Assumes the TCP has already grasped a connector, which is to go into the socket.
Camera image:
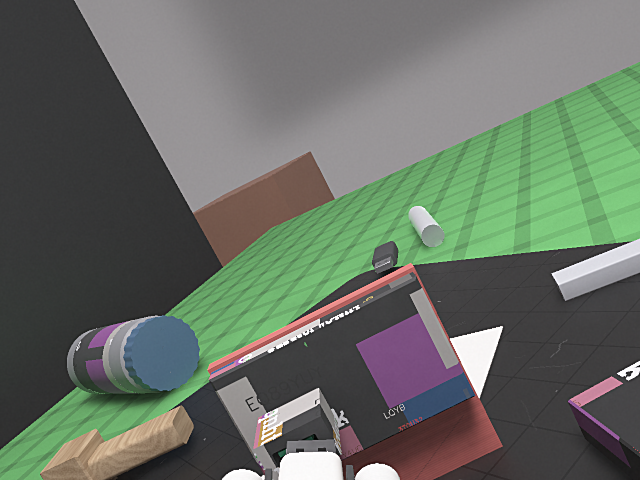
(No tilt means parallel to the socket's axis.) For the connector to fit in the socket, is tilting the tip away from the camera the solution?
No
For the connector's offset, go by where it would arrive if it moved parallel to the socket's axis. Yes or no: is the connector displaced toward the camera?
Yes
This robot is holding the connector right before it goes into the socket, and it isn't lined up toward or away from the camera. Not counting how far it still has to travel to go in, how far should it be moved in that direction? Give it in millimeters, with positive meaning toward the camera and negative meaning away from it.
-2 mm
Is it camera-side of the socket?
Yes.
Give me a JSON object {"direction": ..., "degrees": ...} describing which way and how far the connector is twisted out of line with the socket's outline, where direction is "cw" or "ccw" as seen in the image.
{"direction": "cw", "degrees": 25.5}
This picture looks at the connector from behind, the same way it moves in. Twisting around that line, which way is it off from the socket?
Clockwise.
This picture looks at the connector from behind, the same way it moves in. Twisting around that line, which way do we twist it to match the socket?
Counterclockwise.
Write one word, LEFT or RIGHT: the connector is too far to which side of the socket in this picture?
RIGHT
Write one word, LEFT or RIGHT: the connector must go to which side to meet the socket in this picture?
LEFT
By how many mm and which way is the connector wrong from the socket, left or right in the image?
3 mm right
